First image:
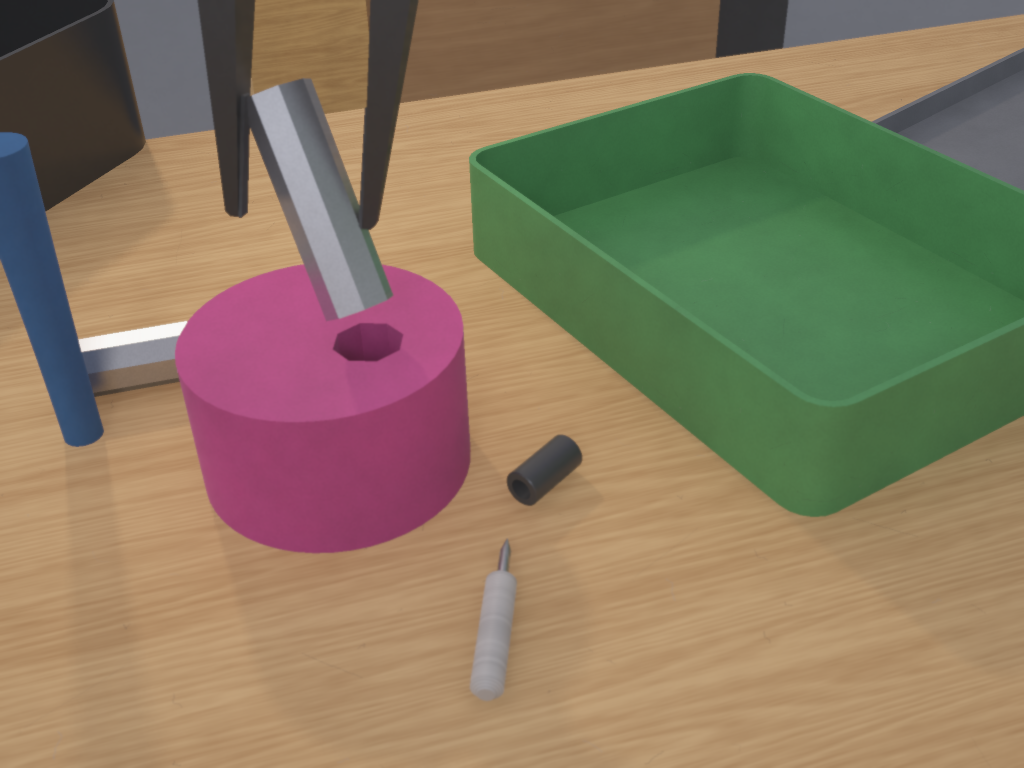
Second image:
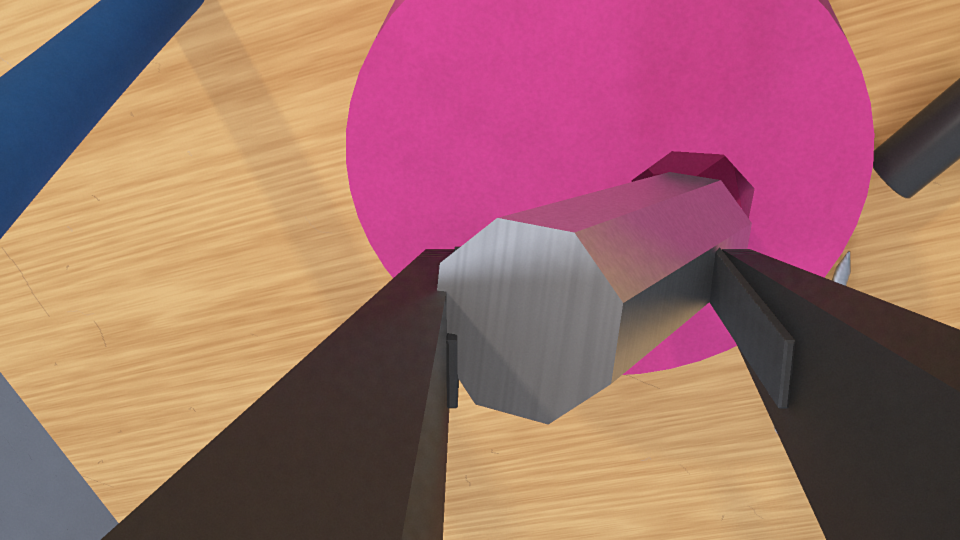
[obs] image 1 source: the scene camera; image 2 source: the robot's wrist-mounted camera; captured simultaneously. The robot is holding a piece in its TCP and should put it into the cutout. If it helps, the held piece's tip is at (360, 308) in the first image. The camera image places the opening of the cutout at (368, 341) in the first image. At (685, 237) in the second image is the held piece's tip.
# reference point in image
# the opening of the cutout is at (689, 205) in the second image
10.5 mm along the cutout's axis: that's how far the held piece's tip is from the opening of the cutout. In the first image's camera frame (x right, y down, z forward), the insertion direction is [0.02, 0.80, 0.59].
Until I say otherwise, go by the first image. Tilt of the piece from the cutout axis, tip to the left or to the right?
right
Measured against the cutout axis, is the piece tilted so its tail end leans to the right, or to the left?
left
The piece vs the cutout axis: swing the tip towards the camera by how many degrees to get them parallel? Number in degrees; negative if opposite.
-27
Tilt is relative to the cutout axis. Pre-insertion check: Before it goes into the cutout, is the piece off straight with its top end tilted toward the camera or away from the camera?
Its top end is tilted 27° away from the camera.
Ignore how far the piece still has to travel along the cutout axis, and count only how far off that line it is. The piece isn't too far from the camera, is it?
Yes, it is.
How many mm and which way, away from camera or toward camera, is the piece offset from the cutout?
1.1 mm away from the camera.
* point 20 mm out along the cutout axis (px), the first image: (361, 280)
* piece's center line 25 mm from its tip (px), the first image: (326, 221)
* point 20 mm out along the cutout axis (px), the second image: (697, 280)
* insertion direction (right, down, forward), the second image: [0.11, -0.58, 0.81]
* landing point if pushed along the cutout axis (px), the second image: (681, 200)
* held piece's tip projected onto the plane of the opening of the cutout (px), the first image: (363, 340)
